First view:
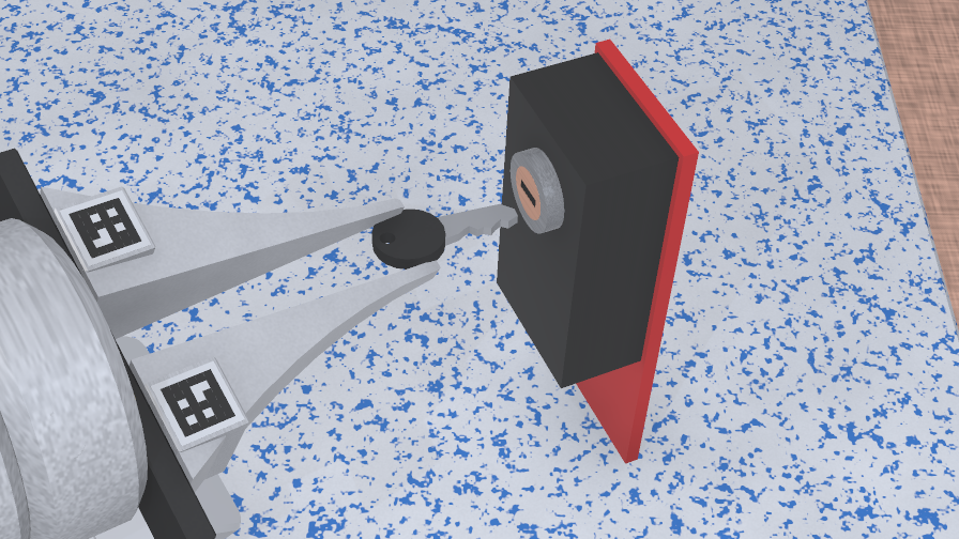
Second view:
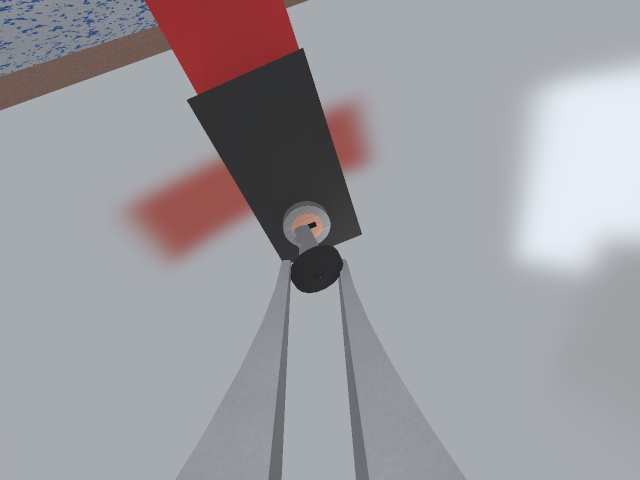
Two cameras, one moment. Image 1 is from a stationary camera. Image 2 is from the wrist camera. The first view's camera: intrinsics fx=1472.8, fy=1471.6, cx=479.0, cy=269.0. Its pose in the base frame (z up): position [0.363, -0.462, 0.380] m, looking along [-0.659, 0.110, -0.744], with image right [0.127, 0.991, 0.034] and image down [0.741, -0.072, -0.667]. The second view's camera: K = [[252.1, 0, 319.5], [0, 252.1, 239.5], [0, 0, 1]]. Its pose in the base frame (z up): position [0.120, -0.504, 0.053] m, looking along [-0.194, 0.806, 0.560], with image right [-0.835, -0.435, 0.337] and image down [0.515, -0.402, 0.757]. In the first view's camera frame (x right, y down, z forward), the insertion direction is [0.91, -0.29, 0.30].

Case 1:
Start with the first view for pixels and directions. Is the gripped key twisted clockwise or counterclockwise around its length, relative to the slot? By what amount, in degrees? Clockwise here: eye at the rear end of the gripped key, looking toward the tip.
4 degrees counterclockwise
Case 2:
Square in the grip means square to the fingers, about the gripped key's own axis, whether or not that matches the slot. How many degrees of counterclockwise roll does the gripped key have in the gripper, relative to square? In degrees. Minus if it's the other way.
24
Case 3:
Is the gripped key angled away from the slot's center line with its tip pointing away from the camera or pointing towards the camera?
Towards
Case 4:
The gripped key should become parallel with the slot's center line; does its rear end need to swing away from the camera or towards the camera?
Towards
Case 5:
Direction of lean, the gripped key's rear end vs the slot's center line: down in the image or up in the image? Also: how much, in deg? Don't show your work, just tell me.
5 degrees up
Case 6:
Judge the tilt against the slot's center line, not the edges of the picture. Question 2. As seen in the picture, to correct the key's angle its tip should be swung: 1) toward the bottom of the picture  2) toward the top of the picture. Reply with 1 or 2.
2
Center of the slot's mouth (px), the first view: [528, 193]
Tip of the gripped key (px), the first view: [515, 215]
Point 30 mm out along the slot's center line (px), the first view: [420, 225]
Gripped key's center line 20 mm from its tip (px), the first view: [441, 231]
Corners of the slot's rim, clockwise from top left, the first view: [521, 178], [535, 200], [535, 208], [520, 186]
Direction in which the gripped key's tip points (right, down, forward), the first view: [0.95, -0.21, 0.24]
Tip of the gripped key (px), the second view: [299, 228]
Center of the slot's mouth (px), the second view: [307, 227]
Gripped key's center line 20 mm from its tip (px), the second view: [310, 253]
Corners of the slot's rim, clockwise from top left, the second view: [297, 228], [314, 221], [317, 226], [299, 233]
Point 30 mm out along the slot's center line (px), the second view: [317, 268]
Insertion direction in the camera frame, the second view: [-0.17, -0.54, 0.83]
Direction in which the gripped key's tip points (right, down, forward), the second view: [-0.27, -0.50, 0.83]
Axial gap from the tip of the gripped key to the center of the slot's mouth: 4.7 mm
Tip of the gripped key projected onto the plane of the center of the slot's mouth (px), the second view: [298, 223]
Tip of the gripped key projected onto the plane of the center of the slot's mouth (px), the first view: [532, 210]
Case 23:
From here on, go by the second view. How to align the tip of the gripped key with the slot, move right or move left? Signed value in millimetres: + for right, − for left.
3.6
